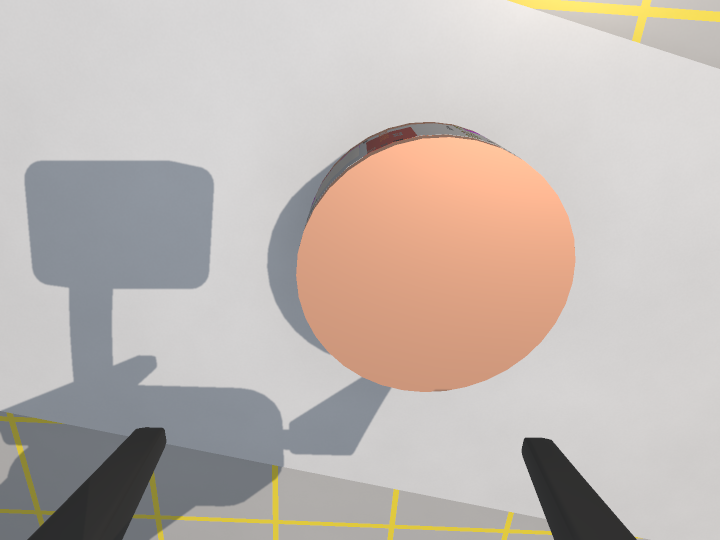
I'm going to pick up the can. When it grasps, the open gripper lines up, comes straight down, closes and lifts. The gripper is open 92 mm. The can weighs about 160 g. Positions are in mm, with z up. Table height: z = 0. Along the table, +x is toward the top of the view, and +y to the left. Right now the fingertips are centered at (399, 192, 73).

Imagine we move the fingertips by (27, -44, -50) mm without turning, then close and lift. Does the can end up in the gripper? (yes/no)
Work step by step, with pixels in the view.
Open fingertips: (341, 261) and (617, 270)
Their height above the table: 23 mm
Way in: a finger hits the can at (322, 281).
Answer: no

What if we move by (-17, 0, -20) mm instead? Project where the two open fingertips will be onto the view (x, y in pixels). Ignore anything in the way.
(198, 430) and (494, 437)
